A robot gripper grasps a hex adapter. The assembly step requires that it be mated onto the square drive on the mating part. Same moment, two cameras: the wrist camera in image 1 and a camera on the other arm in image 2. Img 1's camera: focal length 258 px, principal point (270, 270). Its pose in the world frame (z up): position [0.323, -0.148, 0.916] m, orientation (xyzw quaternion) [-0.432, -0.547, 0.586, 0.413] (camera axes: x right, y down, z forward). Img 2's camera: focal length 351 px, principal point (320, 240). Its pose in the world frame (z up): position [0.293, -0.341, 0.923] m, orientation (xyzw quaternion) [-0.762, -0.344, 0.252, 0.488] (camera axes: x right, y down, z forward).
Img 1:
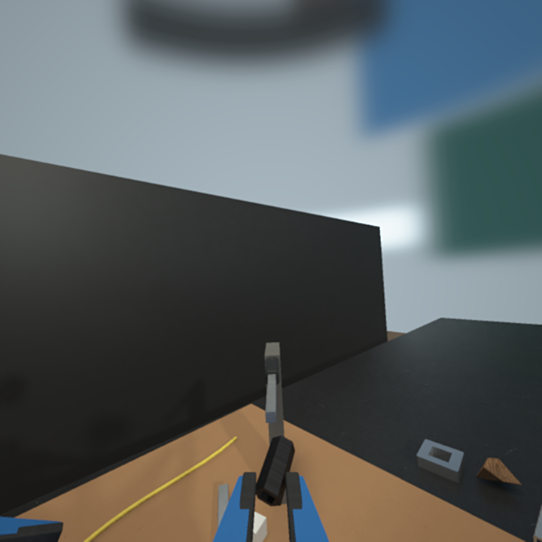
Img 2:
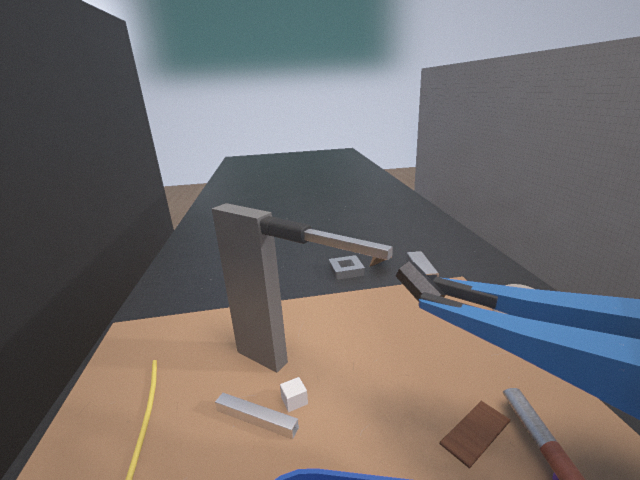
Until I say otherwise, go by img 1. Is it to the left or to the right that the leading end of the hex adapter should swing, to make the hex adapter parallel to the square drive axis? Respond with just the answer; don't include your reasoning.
left

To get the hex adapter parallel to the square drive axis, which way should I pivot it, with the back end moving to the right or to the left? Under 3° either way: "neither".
right

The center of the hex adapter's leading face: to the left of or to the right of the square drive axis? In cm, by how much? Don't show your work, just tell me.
0.74 cm right

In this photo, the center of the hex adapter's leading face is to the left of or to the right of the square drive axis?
right

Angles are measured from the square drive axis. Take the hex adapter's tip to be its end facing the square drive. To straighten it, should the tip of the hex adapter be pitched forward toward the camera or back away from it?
The tip should be pitched back away from the camera.

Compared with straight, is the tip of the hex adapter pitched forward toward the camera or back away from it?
The tip is pitched forward toward the camera.

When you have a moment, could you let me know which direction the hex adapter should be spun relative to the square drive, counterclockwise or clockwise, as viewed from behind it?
Counterclockwise

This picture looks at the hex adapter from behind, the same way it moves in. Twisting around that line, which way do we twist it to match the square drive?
Counterclockwise.

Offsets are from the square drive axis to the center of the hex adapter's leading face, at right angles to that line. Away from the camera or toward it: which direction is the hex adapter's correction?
Toward the camera.

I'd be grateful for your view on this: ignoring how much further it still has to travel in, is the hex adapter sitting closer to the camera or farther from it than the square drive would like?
farther
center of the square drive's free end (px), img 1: (270, 417)
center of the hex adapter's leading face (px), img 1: (283, 443)
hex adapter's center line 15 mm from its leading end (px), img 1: (275, 471)
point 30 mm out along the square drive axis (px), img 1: (269, 451)
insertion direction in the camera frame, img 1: [0.02, 0.03, 1.00]
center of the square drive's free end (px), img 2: (390, 253)
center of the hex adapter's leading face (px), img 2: (404, 268)
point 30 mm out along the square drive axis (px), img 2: (442, 265)
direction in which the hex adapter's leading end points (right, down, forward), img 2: [-0.52, -0.65, 0.56]
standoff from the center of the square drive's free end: 0.65 cm
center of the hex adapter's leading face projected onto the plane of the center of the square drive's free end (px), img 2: (394, 266)
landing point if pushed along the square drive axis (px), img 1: (283, 436)

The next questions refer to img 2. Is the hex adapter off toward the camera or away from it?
away

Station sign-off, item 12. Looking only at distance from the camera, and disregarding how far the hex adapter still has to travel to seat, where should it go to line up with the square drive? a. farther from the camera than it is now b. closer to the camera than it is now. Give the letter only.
b

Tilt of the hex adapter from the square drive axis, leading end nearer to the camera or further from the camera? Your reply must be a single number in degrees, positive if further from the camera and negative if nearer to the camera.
7.4
